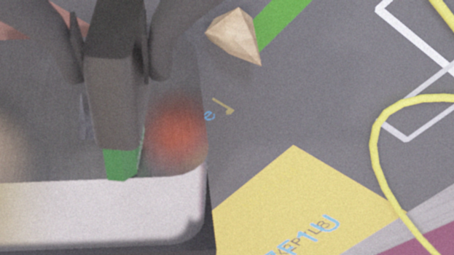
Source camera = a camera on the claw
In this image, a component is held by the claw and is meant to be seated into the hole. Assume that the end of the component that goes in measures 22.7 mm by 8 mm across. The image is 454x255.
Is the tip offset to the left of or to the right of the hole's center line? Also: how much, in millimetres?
10 mm right
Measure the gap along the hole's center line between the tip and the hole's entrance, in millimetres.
2
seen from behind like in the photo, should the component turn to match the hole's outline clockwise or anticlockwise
anticlockwise
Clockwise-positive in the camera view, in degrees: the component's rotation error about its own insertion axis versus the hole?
9°
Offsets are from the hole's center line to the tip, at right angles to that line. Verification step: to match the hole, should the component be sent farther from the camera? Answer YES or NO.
YES
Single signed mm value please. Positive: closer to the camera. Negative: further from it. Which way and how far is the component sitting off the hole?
21
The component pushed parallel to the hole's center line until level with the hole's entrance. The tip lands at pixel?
[128, 156]
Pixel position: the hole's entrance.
[91, 114]
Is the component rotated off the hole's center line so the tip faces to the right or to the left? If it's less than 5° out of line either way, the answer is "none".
none
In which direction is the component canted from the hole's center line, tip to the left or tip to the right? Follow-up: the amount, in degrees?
1° right
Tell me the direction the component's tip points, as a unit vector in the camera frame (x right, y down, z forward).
[0.02, 0.59, 0.81]
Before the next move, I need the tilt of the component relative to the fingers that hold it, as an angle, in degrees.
26
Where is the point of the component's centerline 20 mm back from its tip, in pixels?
[122, 103]
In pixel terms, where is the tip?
[127, 151]
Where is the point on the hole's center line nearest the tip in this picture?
[91, 109]
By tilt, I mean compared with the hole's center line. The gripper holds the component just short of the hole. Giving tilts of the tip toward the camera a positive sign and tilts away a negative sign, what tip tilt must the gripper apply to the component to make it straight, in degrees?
+6°
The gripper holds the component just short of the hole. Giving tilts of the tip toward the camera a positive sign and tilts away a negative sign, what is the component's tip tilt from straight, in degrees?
-6°
